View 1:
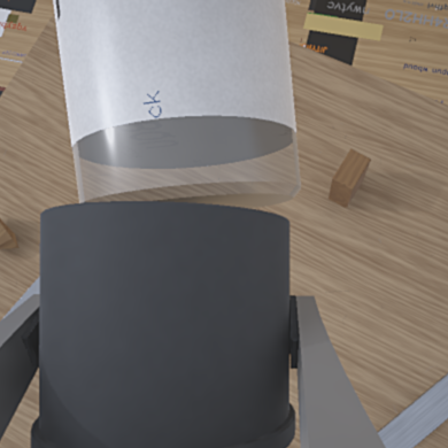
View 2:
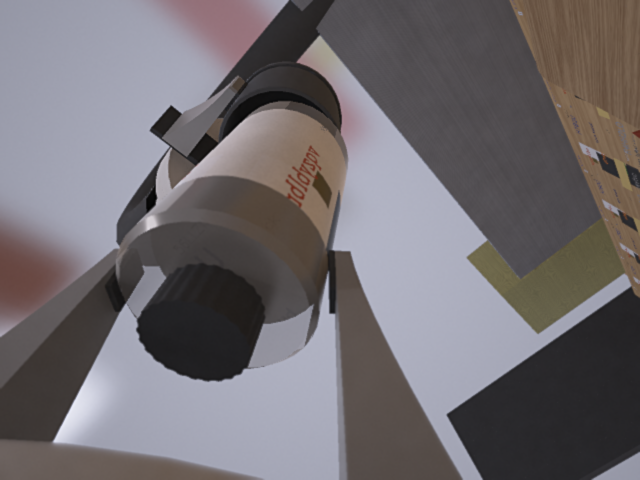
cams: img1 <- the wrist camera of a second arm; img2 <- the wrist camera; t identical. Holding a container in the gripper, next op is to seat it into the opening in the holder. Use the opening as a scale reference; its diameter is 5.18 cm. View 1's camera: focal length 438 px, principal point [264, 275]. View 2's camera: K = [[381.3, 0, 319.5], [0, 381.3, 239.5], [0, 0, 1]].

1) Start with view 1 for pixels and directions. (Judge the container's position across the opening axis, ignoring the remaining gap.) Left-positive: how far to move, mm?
5.4 mm
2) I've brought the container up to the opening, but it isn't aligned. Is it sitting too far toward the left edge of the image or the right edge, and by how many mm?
The right edge, 5.4 mm
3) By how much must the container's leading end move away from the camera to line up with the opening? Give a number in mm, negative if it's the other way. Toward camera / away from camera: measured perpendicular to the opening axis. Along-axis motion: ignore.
-0.6
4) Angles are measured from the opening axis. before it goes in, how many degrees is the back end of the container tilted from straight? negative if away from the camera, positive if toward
+3°
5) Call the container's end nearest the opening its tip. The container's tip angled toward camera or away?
away
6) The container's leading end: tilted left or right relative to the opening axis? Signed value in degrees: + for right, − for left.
+7
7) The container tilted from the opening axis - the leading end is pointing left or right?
right
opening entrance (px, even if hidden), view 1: [172, 220]
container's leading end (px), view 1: [195, 207]
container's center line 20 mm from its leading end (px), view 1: [186, 122]
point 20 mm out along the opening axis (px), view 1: [172, 135]
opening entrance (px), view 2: [280, 151]
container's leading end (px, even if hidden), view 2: [291, 159]
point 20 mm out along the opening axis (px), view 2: [275, 170]
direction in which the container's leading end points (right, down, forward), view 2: [0.14, -0.55, 0.82]
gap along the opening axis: 3.3 mm
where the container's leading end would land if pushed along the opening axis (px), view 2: [291, 156]
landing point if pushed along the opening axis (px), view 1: [195, 221]
